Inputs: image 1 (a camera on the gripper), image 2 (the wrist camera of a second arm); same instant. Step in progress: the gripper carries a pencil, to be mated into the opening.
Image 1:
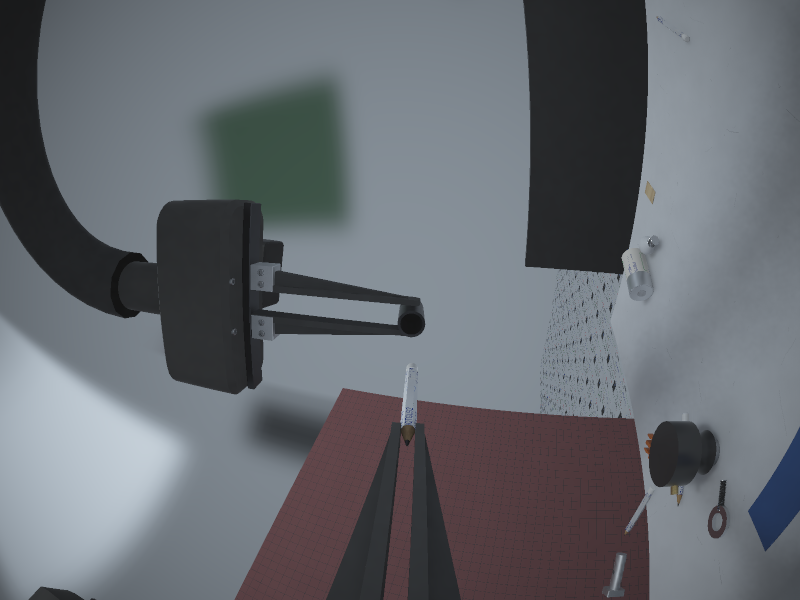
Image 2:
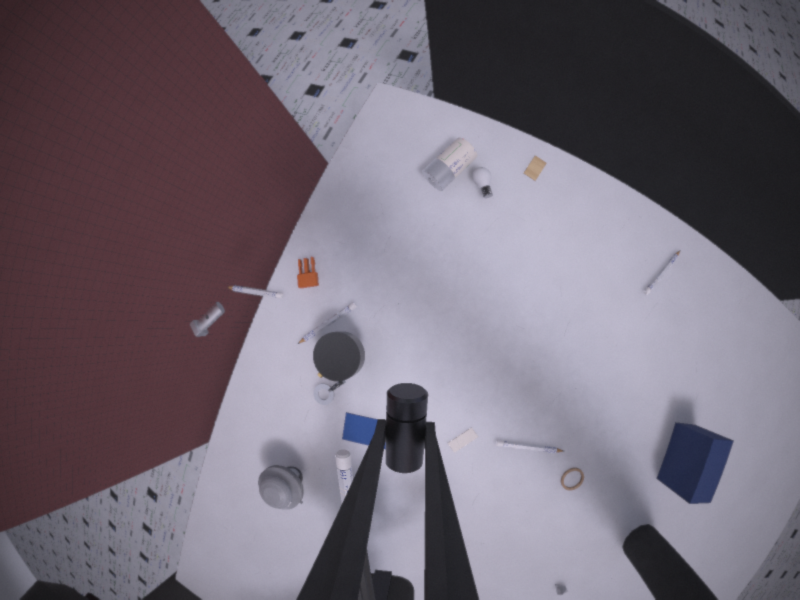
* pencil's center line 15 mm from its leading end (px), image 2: (345, 476)
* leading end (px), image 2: (342, 452)
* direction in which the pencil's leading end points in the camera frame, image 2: [-0.02, -0.98, -0.18]
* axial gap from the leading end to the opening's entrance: 0.3 mm
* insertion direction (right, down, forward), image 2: [0.03, -0.98, -0.21]
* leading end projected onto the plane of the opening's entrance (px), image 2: (342, 452)

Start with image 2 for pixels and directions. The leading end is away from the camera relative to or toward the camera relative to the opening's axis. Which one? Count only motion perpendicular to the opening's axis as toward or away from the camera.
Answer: away

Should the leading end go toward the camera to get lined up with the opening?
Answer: yes
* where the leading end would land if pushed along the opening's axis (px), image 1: (412, 367)

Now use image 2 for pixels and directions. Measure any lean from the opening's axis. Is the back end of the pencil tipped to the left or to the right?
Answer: right

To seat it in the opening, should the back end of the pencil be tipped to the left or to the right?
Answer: left
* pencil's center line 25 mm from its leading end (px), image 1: (411, 384)
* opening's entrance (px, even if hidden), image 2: (404, 461)
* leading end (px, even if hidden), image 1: (412, 367)
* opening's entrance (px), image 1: (411, 324)
